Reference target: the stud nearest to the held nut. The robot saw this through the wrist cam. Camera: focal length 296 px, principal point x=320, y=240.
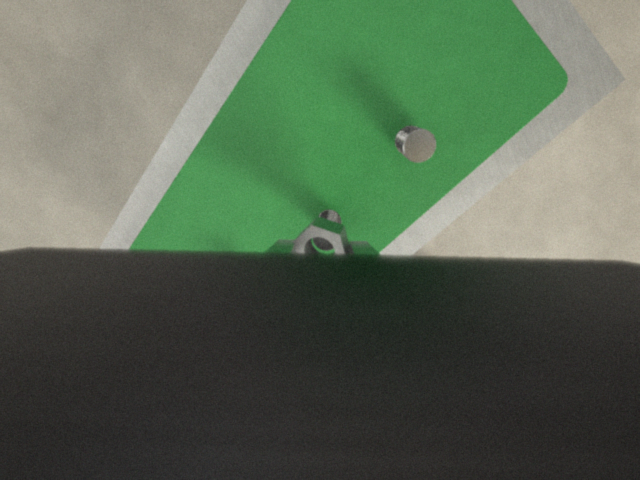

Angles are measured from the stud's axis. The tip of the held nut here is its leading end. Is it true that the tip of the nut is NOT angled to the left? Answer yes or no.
yes
